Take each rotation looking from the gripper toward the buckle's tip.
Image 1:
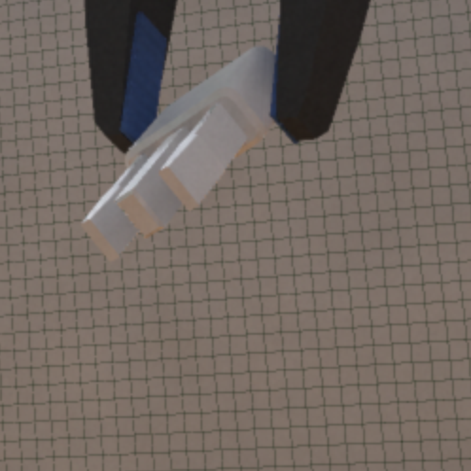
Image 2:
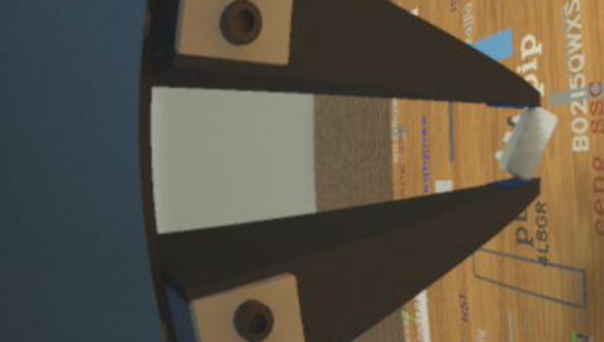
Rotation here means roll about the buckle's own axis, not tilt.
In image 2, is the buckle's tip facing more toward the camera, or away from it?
Away

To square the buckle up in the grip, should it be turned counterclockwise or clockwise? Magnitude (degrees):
Counterclockwise, 26°

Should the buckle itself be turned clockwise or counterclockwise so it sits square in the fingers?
Counterclockwise
